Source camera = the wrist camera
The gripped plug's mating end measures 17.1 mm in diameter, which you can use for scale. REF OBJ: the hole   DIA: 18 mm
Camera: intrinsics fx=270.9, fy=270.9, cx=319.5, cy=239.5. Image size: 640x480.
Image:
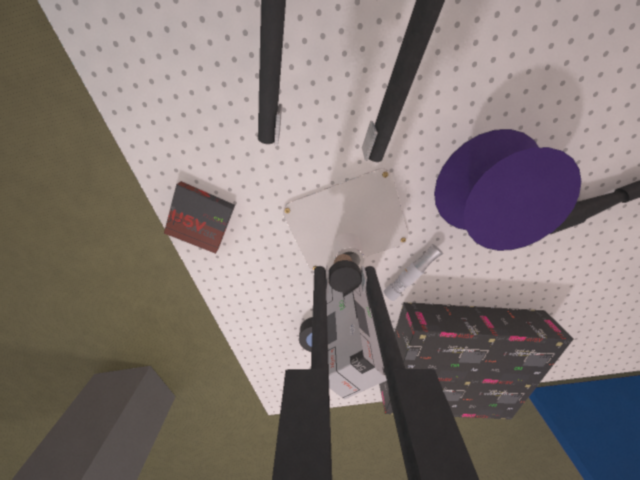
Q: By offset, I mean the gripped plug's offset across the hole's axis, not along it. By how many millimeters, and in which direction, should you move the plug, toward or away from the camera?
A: 5.3 mm away from the camera
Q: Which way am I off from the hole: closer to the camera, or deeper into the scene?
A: Closer to the camera.
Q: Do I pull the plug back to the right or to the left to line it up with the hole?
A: right
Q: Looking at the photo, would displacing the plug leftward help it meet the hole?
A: No
